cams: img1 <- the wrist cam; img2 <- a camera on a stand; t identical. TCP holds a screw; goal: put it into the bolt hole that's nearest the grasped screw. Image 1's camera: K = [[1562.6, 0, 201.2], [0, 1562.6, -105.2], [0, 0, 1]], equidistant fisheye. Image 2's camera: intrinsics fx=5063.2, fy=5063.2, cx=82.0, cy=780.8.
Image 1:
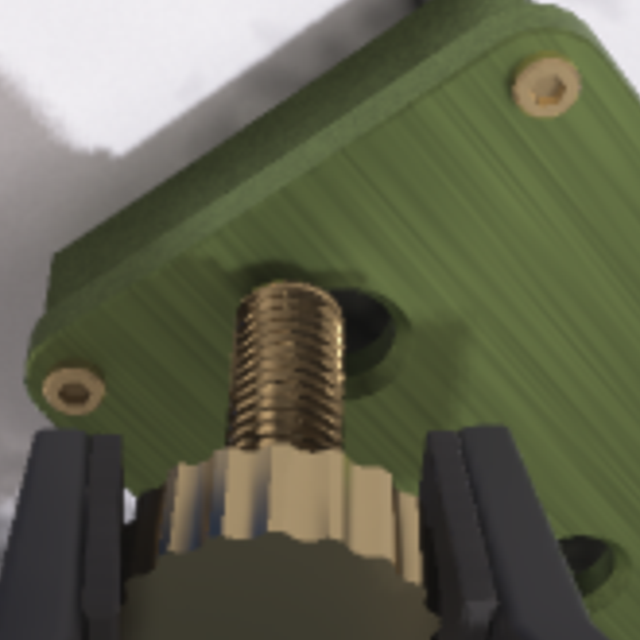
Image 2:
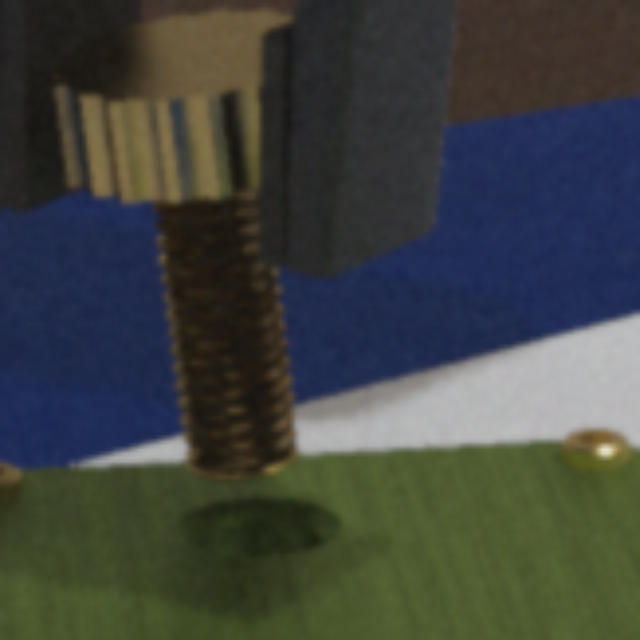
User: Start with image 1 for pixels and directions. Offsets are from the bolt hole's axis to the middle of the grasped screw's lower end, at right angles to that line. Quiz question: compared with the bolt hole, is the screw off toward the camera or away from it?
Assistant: Toward it

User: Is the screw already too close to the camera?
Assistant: Yes

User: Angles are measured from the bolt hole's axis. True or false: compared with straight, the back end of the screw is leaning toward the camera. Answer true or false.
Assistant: false

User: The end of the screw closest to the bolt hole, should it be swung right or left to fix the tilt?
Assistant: It should be swung left.

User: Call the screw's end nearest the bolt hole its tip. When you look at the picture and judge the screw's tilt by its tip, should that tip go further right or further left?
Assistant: The tip should go further left.

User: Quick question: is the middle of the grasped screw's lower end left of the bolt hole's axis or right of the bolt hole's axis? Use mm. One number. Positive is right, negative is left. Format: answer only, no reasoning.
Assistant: -4.4

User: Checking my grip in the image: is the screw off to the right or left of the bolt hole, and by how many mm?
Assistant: Left, 4.4 mm

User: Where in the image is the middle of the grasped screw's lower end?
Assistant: (289, 319)

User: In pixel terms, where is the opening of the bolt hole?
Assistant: (340, 345)

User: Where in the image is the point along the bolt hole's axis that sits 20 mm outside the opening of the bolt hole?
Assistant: (356, 490)

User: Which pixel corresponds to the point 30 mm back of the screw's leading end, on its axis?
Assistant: (278, 573)

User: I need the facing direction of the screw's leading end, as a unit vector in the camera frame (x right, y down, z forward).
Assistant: [0.07, -0.43, 0.90]

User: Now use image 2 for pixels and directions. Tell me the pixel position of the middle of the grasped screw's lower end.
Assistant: (243, 462)

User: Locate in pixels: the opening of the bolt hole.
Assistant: (259, 526)

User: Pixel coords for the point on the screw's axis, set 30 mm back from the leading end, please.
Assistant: (201, 127)

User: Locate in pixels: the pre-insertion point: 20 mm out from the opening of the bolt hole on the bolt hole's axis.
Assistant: (253, 300)

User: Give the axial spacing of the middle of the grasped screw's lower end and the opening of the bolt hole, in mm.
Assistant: 3.0 mm

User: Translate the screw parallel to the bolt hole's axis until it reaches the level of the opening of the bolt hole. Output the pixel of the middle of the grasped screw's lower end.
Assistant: (244, 496)

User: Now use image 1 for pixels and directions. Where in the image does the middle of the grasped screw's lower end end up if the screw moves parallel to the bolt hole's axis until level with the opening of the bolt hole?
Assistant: (287, 299)

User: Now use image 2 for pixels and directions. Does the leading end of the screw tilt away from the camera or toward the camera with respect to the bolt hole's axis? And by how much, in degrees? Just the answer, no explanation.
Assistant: Away, 1°
